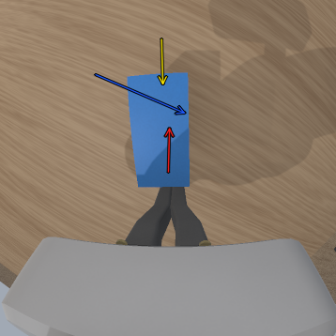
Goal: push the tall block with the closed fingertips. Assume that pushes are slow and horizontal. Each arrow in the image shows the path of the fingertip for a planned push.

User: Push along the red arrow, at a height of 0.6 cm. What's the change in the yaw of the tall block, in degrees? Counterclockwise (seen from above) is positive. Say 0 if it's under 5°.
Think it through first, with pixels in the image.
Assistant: The push goes from (168, 172) to (169, 128).
In the image, it goes mostly up.
The center of mass is at (166, 120). Projected to the push's height, it's at (170, 114).
The push's line passes through the center of mass.
Pushing up, through the center of mass, slides it with almost no turn.
Answer: 0
